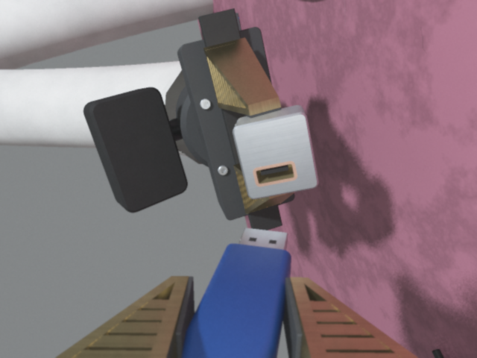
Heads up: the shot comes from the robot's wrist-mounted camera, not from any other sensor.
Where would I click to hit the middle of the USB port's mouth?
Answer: (275, 174)

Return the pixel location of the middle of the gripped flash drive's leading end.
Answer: (266, 236)

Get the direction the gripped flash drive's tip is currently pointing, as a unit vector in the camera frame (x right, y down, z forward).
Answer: [0.23, -0.37, 0.90]

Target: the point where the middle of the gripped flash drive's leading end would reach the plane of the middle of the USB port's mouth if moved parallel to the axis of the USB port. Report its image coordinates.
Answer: (267, 196)

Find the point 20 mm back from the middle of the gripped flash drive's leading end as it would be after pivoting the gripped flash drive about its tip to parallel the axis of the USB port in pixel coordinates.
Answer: (264, 280)

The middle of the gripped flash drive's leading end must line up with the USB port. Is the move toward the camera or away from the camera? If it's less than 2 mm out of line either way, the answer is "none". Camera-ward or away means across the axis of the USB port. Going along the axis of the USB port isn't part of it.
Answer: toward

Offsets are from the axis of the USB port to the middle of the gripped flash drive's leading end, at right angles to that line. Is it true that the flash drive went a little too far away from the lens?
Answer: Yes

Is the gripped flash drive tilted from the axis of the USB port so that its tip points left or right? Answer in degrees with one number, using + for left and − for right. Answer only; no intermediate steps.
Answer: -8

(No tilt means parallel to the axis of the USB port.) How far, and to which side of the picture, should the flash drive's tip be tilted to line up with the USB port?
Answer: 8° to the left

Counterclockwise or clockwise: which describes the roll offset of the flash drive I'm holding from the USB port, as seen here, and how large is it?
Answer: Clockwise, 14°.

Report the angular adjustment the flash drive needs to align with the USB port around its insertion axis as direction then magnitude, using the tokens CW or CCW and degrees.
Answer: CCW 14

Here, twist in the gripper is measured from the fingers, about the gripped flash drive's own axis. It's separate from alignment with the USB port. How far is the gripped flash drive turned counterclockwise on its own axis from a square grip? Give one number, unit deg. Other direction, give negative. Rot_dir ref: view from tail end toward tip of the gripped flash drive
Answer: 0

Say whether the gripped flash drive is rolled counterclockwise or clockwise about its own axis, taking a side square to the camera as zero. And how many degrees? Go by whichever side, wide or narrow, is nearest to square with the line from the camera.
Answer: 13° counterclockwise

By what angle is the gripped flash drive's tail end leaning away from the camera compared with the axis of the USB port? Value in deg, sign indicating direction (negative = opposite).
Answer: 2

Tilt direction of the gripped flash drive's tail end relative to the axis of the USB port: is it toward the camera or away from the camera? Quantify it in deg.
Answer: 2° away
